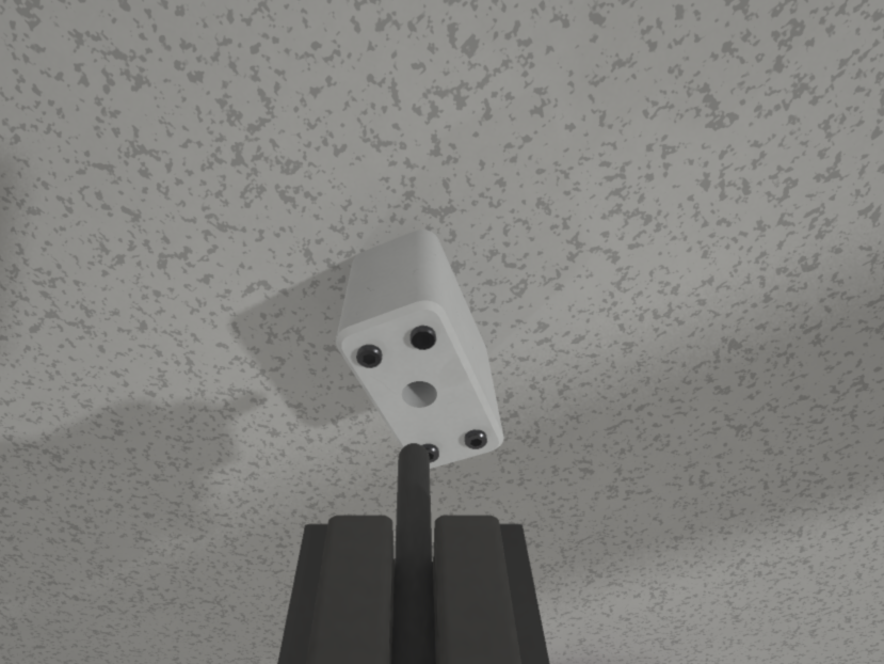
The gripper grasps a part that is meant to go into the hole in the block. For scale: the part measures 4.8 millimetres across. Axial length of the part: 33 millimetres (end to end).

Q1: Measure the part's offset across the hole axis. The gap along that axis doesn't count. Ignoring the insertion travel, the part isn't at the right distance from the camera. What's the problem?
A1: It's too far from the camera.

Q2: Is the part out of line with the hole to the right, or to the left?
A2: left
